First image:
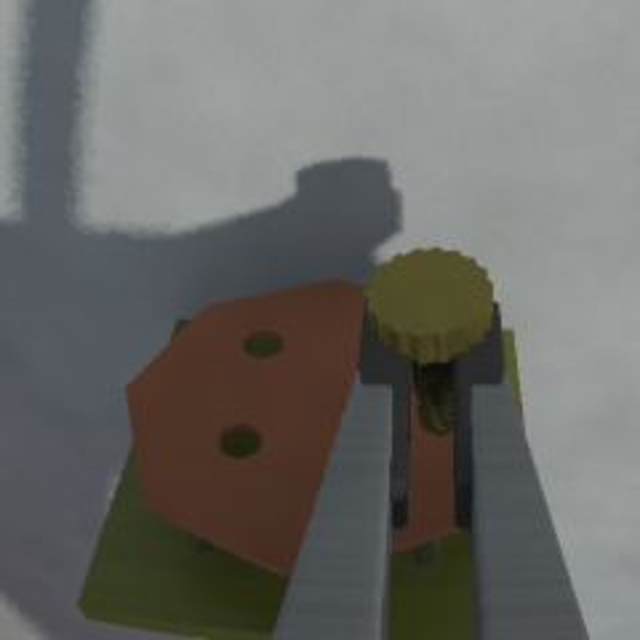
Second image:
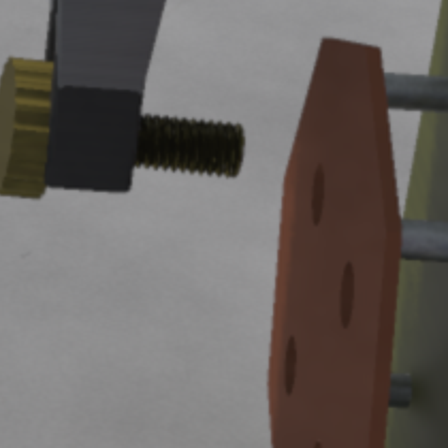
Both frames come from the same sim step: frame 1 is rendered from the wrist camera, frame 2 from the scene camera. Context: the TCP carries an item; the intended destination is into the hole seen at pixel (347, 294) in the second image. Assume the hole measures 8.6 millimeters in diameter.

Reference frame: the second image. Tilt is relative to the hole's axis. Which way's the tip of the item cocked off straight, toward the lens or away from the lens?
Away
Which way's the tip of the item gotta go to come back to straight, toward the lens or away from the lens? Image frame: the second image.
Toward
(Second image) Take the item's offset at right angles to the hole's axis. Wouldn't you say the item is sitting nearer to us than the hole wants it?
No
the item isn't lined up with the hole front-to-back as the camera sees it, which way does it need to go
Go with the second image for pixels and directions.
forward, toward the camera
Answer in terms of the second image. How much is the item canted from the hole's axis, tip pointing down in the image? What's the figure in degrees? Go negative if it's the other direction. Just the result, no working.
+2
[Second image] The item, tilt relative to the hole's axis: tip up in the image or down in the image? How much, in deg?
2 deg down
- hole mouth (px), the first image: (240, 440)
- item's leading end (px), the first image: (440, 419)
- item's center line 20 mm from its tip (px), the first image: (433, 346)
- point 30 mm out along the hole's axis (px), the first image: (214, 328)
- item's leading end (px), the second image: (237, 151)
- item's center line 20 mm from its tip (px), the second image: (96, 135)
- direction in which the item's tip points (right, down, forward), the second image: [0.99, 0.11, 0.11]
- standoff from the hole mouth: 9.9 mm
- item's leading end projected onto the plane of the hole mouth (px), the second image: (309, 155)
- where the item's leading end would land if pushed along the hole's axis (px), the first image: (440, 452)
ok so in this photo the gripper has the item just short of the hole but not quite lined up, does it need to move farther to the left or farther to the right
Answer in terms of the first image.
farther to the left
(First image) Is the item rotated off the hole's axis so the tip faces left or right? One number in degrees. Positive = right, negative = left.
+4
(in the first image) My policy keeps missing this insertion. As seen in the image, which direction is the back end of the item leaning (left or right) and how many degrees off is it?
Left, 4 degrees
